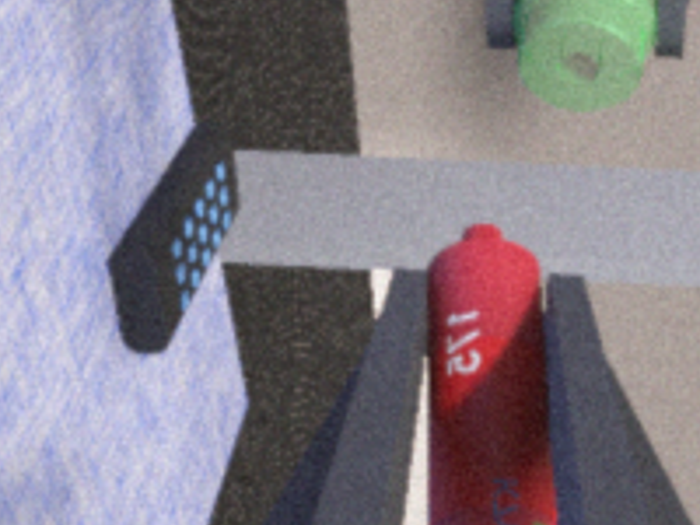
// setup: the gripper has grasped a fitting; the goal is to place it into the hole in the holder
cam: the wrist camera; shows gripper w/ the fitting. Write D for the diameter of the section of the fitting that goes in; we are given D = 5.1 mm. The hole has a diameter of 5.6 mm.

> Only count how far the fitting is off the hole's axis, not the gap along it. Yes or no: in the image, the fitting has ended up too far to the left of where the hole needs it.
Yes
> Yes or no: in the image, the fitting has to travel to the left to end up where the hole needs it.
No
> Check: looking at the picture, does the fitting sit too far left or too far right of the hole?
Too far left
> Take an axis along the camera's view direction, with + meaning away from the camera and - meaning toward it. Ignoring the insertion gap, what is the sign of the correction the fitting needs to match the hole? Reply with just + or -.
-
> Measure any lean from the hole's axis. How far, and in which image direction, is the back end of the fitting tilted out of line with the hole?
10° to the right
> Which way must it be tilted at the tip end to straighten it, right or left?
right
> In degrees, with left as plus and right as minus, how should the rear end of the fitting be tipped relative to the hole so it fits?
+10°
